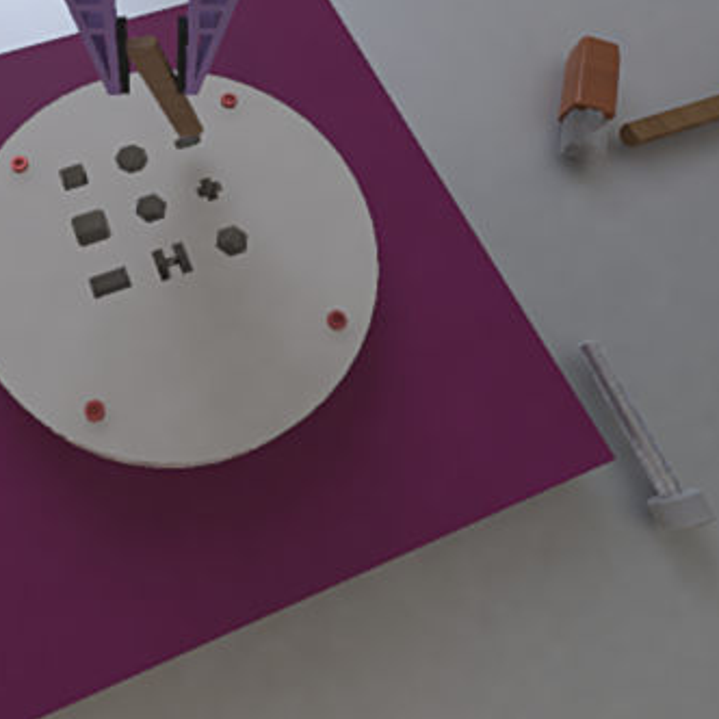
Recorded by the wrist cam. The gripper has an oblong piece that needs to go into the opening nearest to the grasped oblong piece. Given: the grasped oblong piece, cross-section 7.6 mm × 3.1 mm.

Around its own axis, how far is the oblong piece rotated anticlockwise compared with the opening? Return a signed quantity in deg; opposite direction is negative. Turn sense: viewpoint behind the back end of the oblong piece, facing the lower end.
-20
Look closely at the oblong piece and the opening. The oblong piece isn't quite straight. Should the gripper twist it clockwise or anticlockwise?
anticlockwise
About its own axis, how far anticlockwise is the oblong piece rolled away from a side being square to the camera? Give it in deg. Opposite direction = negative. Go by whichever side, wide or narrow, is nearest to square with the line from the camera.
-25
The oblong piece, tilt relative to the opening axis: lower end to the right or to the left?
right
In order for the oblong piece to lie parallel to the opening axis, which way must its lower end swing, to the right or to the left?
left
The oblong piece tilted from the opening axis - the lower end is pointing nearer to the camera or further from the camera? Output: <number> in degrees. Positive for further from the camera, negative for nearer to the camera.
7
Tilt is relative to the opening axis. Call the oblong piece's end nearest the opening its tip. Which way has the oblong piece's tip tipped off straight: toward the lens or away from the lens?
Away from the lens, by 7°.
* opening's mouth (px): [187, 141]
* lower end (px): [190, 131]
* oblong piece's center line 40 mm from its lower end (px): [146, 55]
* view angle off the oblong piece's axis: 29 degrees
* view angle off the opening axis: 31 degrees
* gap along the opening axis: 0.0067 m
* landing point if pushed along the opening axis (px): [189, 143]
